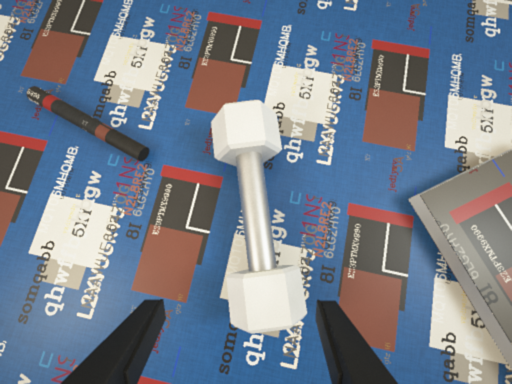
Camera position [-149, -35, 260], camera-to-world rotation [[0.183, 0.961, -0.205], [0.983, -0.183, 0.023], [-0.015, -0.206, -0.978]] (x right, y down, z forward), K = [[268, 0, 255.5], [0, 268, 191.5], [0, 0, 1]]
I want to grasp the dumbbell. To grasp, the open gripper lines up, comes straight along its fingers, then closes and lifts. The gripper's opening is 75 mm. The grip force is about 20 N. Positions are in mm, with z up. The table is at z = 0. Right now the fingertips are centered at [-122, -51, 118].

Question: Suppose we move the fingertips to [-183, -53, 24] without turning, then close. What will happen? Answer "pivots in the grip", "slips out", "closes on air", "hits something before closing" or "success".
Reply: success

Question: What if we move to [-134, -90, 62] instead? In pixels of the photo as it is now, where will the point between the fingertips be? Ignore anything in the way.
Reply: [188, 284]

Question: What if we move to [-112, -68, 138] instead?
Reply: [200, 353]
